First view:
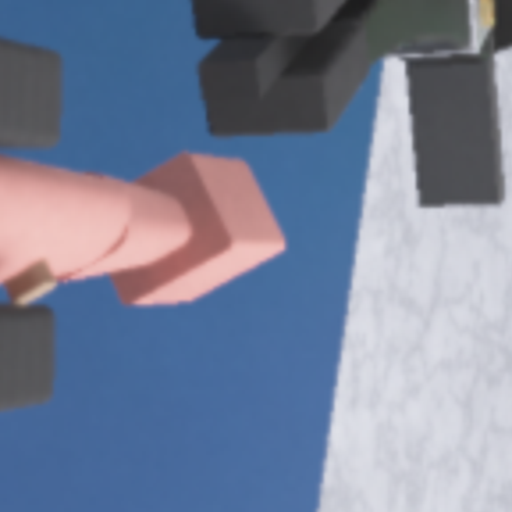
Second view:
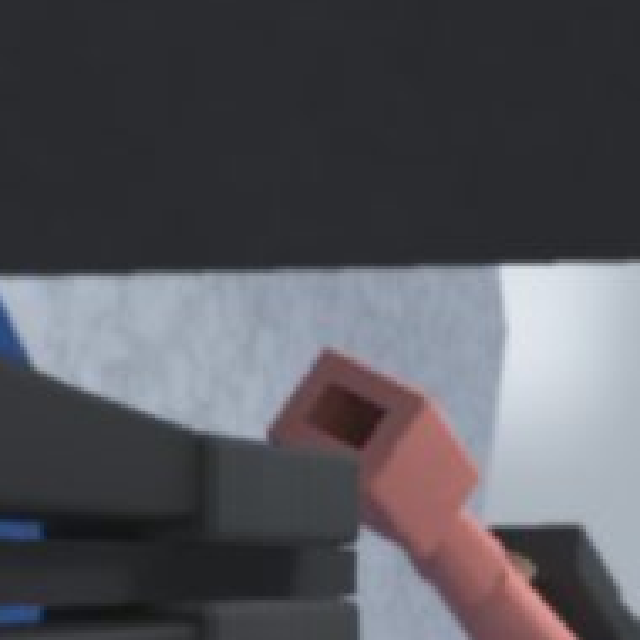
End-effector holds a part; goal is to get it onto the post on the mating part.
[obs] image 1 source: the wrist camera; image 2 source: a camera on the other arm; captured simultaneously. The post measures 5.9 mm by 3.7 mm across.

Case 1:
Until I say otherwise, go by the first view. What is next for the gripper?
Tilt the part's rear end 7° to the right and 21° toward the bottom of the picture, pivoting on its leading end. Roll it 27° clockwise, as seen from its rear end. Shift the part 1 mm to the left and 13 mm toward the top of the picture. Then slide it straight on.
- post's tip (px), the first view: (228, 81)
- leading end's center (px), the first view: (214, 231)
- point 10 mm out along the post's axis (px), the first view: (200, 112)
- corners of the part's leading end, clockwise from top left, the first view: (143, 216), (244, 157), (288, 246), (185, 303)
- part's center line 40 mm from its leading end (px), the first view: (27, 225)
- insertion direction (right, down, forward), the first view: [0.35, -0.34, 0.87]
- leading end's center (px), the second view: (345, 415)
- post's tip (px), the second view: (323, 572)
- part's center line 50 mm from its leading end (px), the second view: (508, 623)
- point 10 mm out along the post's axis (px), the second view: (377, 572)
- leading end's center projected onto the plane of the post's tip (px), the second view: (309, 408)
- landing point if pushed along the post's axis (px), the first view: (232, 207)
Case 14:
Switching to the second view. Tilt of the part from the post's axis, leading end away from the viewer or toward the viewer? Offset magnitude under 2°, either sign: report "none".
none
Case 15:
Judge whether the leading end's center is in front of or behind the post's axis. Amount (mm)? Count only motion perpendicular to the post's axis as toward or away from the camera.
behind, 3 mm
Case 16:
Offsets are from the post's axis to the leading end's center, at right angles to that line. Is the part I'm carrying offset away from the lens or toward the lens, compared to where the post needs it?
It's offset away from the lens.
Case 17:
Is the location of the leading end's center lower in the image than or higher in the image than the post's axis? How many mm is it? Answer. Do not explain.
higher, 13 mm
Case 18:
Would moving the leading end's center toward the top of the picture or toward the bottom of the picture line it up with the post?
down
